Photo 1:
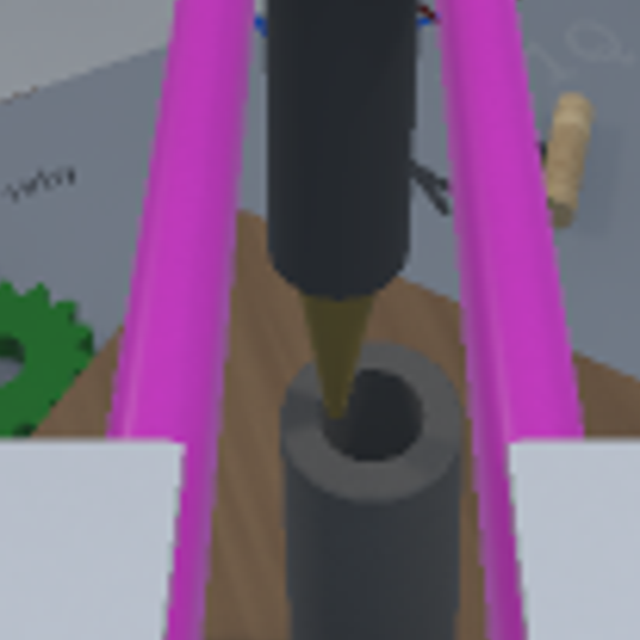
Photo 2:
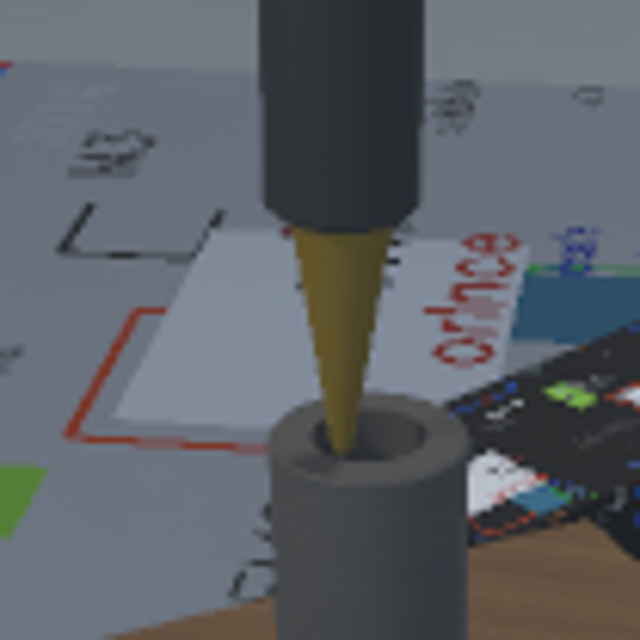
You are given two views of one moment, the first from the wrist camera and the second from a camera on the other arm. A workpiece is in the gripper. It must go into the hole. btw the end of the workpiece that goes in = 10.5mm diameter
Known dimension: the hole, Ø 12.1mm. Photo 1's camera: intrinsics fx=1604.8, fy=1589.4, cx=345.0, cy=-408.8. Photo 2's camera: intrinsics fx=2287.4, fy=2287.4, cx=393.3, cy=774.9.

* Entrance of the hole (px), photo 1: (371, 414)
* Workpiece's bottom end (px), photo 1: (335, 411)
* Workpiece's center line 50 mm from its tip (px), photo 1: (341, 72)
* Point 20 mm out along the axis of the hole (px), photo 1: (370, 289)
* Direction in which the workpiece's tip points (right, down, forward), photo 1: [-0.02, 0.91, 0.42]
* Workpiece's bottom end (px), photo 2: (342, 447)
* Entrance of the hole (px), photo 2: (368, 435)
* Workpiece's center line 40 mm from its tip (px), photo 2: (341, 58)
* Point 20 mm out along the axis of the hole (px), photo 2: (366, 253)
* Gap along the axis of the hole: 0 mm
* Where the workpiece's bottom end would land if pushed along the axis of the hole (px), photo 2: (342, 449)
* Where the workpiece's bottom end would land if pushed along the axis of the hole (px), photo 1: (335, 412)
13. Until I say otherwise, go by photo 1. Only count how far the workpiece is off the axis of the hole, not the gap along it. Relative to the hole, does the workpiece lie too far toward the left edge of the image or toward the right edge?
It lies too far toward the left edge.
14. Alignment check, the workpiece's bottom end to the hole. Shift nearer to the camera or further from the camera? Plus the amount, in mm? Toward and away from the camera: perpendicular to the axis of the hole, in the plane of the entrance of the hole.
0 mm
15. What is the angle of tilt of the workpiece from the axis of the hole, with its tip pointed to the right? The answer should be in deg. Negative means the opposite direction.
-2
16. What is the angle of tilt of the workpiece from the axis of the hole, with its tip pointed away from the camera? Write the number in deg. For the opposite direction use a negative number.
0
